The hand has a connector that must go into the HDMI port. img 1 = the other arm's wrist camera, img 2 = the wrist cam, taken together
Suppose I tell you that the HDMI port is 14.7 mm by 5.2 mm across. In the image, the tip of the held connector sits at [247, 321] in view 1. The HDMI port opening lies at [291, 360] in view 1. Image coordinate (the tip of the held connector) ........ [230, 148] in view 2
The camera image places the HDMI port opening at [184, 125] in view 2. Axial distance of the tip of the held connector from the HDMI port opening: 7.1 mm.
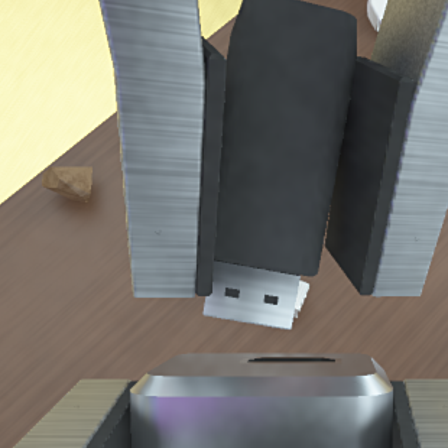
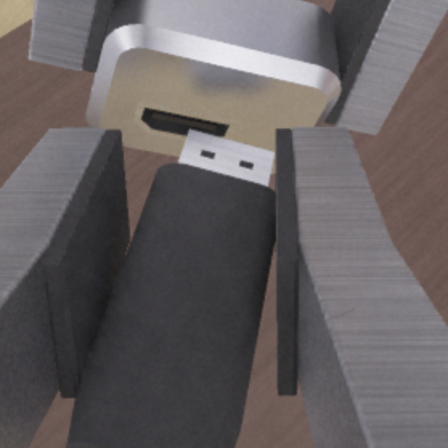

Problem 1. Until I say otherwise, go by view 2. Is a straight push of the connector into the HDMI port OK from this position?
No. Tilt the connector's tail end 10° right and 3° away from the camera, pivoting on its tip. Turn it 7° clockwise, as seen from its tail end. Move the connector 7.8 mm left and 3.3 mm away from the camera. Then push it straight in.
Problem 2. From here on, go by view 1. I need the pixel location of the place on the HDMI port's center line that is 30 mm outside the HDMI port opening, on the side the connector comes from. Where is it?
[290, 180]
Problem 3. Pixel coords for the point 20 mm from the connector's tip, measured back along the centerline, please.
[268, 197]
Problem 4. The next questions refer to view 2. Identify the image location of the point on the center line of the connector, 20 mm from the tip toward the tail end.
[201, 253]
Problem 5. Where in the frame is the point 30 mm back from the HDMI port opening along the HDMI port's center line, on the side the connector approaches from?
[168, 289]
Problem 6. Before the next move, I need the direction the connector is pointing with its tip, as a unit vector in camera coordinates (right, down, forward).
[0.14, -0.64, 0.76]
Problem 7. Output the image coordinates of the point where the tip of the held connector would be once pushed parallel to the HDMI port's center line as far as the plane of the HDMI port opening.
[231, 115]
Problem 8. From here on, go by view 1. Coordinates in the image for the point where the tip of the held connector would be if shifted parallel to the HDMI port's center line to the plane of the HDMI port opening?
[248, 364]
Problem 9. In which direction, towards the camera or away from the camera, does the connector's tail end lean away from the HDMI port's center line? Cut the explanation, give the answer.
Towards
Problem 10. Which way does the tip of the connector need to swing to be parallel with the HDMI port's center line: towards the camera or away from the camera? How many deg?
2° towards
